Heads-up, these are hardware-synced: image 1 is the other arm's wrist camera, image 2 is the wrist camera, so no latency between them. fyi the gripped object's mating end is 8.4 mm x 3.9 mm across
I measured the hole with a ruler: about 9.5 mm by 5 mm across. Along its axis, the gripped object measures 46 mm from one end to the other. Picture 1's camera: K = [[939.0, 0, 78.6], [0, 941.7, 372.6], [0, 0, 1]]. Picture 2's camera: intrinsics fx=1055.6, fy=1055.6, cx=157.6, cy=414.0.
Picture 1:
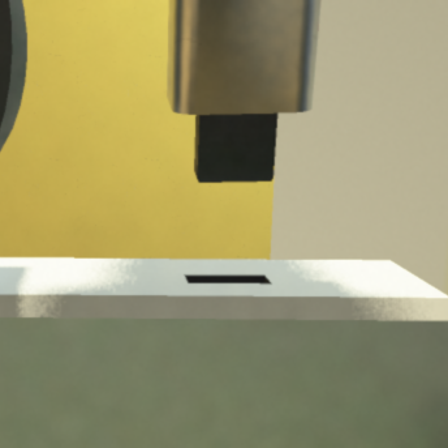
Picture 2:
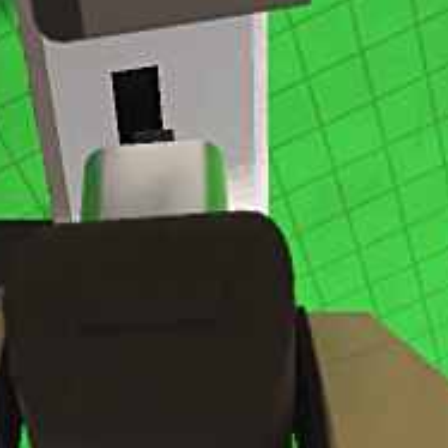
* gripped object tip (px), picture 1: [232, 177]
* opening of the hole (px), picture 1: [227, 279]
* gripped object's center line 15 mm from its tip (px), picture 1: [239, 36]
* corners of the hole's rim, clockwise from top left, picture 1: [184, 274], [264, 275], [272, 283], [187, 283]
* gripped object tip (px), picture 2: [157, 166]
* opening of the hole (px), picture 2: [138, 109]
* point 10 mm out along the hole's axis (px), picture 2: [154, 157]
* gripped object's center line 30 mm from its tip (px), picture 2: [160, 362]
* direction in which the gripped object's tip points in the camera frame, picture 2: [-0.01, -0.69, 0.72]
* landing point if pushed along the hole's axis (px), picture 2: [139, 110]
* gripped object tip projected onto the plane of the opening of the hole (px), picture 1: [227, 279]

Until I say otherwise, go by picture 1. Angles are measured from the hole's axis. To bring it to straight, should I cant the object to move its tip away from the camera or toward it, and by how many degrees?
Tip toward the camera, 10°

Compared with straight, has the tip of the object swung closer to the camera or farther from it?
farther

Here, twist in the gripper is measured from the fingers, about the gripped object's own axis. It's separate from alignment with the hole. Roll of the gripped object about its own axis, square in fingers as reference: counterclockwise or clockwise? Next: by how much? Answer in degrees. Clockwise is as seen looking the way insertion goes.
counterclockwise, 5°

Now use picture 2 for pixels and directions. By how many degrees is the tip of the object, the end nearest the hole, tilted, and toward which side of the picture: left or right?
9° to the right

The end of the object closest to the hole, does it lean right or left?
It leans right.
